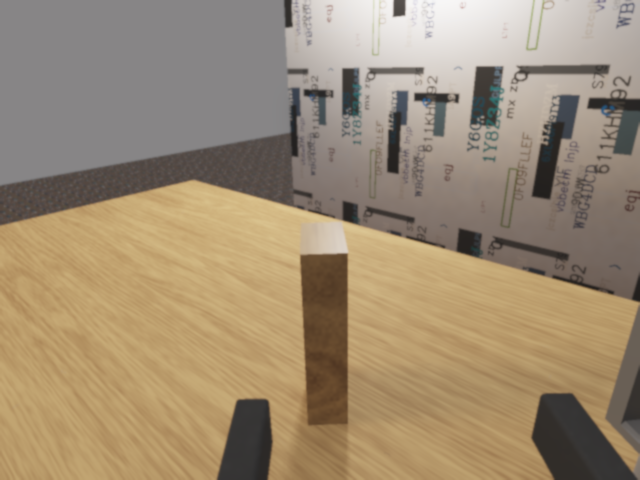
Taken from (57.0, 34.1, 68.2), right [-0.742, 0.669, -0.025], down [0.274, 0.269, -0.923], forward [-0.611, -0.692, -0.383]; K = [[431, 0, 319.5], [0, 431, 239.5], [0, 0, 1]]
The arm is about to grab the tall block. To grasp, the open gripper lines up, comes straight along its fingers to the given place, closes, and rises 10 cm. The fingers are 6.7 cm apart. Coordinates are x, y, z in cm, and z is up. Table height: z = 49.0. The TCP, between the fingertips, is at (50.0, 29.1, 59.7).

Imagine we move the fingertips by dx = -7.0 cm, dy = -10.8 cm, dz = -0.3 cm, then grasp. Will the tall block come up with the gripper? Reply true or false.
true

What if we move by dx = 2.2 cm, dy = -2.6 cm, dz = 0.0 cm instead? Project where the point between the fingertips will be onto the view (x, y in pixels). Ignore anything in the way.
(271, 409)

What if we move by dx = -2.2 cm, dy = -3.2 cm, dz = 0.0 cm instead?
(367, 332)
